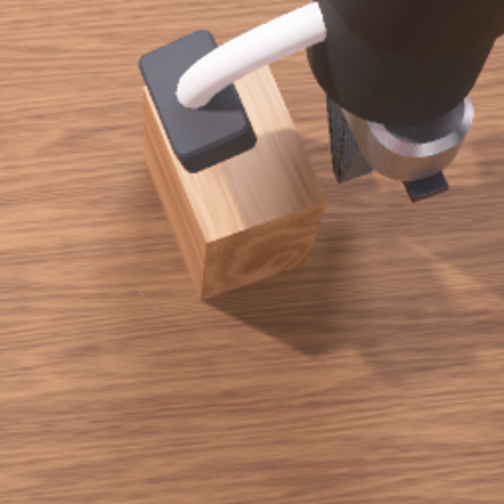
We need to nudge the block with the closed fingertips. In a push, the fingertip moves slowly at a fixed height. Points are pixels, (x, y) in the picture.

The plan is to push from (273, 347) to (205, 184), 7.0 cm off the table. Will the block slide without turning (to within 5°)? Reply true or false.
false
